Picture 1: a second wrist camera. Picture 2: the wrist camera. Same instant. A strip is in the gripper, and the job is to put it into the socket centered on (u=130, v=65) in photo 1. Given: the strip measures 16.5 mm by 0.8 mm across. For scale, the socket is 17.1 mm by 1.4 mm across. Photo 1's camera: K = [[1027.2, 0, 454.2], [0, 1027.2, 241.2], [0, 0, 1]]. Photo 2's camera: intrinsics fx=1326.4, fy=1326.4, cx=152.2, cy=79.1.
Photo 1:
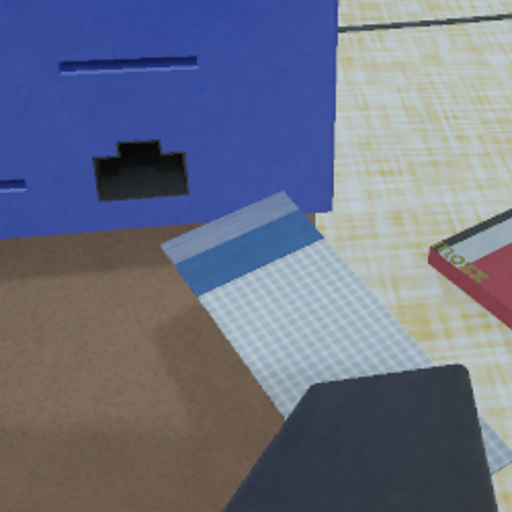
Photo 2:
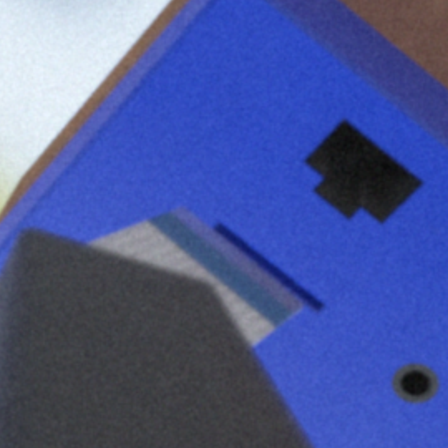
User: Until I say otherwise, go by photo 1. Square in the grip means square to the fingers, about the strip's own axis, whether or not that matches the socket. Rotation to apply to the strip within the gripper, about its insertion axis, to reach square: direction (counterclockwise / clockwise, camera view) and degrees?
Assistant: counterclockwise, 2°
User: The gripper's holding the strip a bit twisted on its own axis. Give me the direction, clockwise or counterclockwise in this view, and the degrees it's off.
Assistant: Clockwise, 2°
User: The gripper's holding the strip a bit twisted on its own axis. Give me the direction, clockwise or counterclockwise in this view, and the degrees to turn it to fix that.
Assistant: Counterclockwise, 2°
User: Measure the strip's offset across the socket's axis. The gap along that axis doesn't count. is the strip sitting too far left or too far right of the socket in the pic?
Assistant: too far right
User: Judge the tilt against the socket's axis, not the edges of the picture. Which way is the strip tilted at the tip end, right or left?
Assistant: Left
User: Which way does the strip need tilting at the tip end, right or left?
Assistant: Right
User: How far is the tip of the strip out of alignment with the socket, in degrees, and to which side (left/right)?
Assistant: 21 degrees, left
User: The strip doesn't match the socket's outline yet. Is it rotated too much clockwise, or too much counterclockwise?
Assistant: It's rotated too much counterclockwise.
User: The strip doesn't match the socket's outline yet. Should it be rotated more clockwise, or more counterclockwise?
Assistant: It should be rotated more clockwise.
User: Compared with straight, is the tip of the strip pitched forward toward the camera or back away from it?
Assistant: The tip is pitched forward toward the camera.
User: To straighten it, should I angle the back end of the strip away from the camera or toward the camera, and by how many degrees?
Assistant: Toward the camera, 5 degrees
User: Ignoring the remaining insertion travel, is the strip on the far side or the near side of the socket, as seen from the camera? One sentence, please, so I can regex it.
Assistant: It is on the far side.
